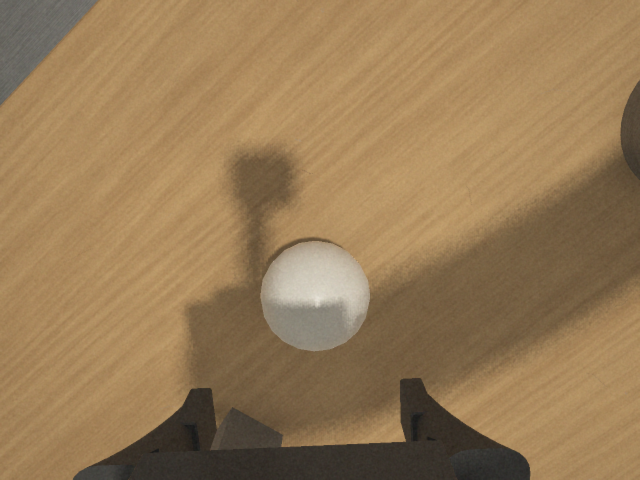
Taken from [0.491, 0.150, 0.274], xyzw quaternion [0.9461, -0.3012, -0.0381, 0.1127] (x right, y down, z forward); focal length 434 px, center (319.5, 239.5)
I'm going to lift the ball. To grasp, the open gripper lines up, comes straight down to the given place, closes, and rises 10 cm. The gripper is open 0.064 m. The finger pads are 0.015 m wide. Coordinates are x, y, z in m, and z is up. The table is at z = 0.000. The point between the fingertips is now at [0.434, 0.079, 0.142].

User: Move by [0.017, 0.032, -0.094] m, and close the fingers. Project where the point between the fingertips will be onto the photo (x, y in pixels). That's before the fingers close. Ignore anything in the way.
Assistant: [304, 240]

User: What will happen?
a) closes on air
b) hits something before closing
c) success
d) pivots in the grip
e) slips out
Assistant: a
